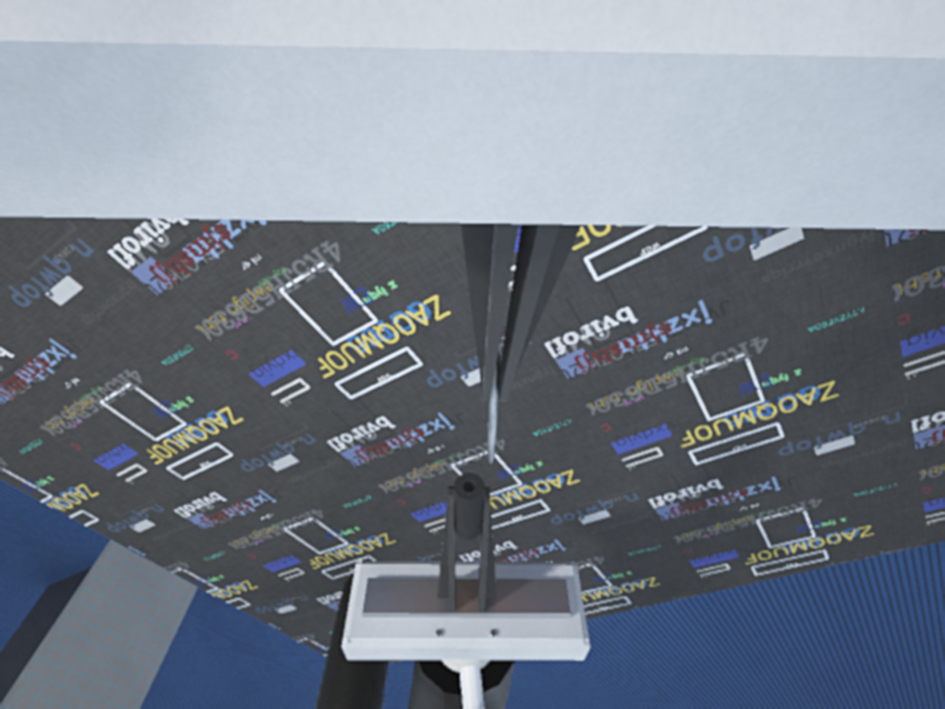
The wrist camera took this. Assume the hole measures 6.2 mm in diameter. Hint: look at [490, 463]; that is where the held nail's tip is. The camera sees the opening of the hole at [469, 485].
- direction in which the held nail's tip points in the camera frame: [-0.01, 0.75, 0.67]
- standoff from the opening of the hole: 22.1 mm
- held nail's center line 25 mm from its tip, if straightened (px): [493, 426]
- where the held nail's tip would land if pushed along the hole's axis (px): [488, 491]

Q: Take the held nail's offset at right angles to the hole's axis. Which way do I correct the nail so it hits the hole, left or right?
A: left

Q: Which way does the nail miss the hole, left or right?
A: right

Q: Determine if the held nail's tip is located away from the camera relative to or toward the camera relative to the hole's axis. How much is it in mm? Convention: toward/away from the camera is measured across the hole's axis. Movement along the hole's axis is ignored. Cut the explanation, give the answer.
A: toward, 2.4 mm

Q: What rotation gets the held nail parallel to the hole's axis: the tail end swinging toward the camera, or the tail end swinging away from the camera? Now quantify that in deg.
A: 0°

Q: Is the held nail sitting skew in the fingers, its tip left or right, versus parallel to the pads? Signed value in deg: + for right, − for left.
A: 1
